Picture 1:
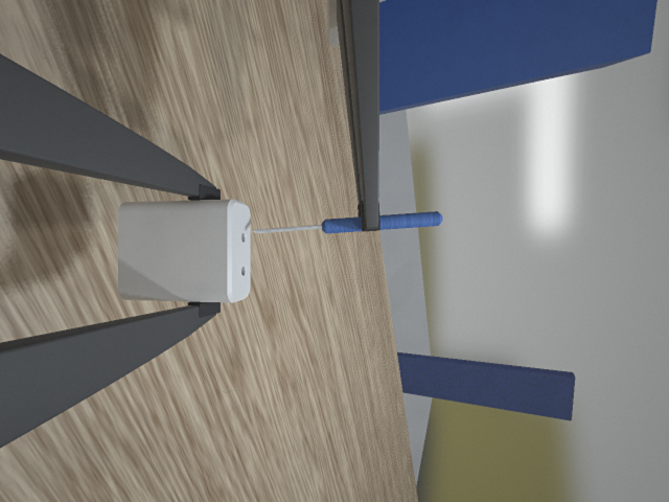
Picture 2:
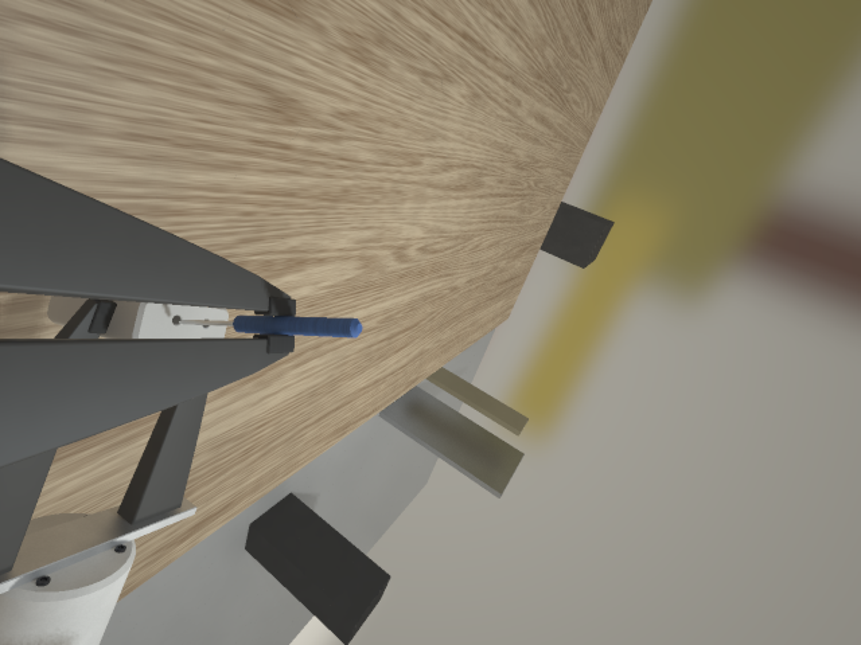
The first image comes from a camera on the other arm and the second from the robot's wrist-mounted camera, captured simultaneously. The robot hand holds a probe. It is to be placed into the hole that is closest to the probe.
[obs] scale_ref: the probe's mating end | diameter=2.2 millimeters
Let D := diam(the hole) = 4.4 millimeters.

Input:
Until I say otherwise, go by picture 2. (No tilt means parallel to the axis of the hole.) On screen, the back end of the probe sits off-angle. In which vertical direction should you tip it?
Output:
Down

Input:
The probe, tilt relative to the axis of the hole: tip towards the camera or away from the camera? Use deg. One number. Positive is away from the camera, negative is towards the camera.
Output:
+5

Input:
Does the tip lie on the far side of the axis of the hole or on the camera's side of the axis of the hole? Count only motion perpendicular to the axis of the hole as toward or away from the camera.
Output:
camera's side

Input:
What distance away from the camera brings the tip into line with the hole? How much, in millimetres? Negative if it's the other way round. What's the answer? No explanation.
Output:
+3
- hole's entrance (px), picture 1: (243, 237)
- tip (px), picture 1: (252, 231)
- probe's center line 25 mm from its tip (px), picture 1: (303, 228)
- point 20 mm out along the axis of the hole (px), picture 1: (282, 237)
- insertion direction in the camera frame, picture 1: [-0.99, 0.00, 0.15]
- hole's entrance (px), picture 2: (177, 320)
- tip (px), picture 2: (179, 321)
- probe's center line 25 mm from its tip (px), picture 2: (220, 323)
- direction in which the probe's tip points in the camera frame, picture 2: [-0.93, -0.03, 0.37]
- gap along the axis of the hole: 5 mm
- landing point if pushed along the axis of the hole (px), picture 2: (171, 319)
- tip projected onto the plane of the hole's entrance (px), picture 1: (243, 231)

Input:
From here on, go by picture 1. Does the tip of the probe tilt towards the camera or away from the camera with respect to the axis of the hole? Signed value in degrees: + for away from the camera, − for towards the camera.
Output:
-9

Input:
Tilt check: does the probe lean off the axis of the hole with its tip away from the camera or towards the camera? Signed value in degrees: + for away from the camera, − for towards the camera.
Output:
-9
